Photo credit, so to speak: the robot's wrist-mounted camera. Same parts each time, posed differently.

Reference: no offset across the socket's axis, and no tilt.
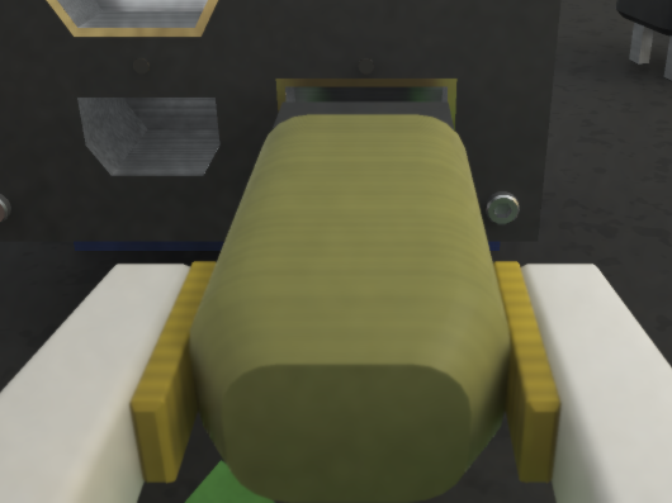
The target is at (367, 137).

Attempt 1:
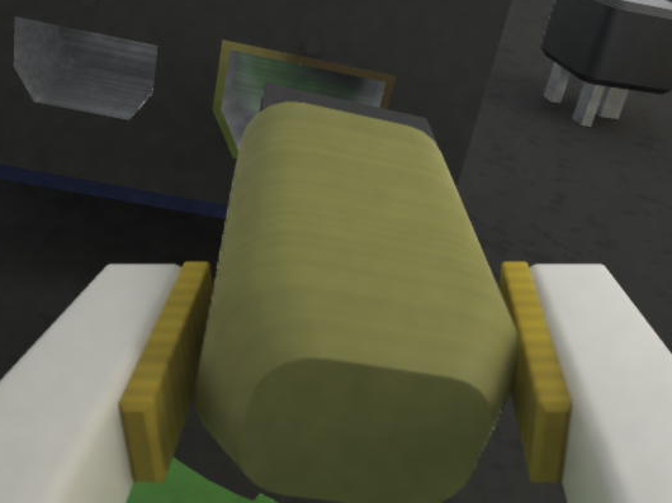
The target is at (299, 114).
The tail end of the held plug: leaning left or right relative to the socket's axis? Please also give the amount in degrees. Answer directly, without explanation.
right, 3.4 degrees
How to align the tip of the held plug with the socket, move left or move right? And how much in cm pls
left, 0.51 cm
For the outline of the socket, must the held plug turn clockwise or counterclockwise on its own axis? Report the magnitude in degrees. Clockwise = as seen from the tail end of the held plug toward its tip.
counterclockwise, 2.2 degrees
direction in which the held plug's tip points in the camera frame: [-0.10, -0.44, 0.89]

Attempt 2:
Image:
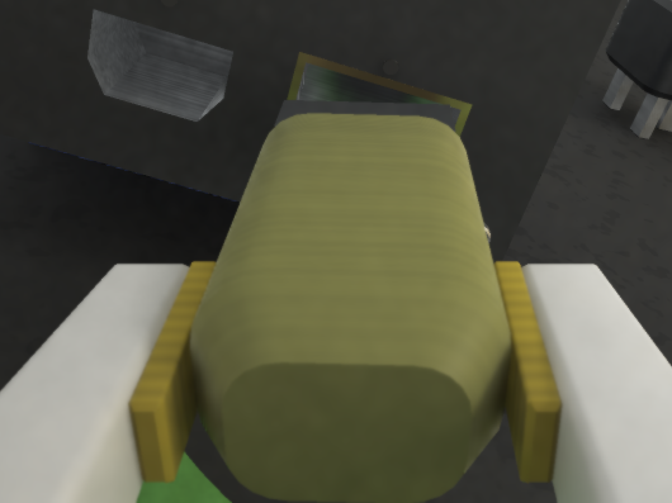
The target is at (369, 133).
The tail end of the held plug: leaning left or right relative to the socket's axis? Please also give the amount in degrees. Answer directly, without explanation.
right, 1.8 degrees
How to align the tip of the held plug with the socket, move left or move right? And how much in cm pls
0.00 cm
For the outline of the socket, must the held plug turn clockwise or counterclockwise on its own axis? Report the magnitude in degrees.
clockwise, 15.5 degrees
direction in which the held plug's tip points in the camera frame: [0.00, -0.43, 0.90]

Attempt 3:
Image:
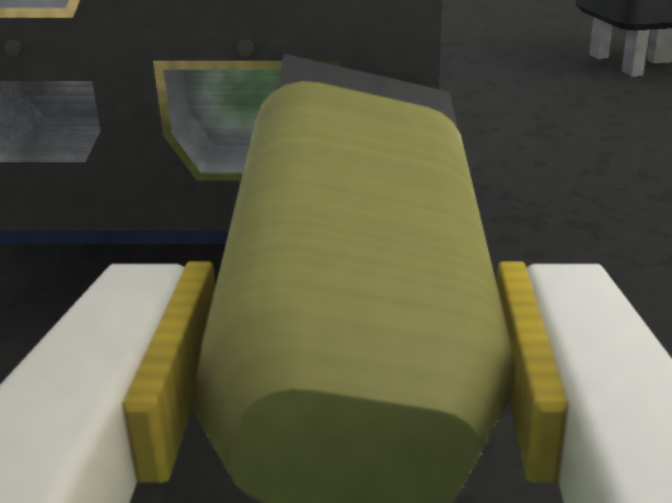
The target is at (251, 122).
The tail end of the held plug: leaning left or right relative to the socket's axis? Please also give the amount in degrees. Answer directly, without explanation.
right, 4.2 degrees
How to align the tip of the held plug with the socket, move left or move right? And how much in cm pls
left, 1.24 cm
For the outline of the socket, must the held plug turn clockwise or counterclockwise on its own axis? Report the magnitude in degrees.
counterclockwise, 14.7 degrees
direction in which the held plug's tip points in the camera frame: [-0.03, -0.54, 0.84]
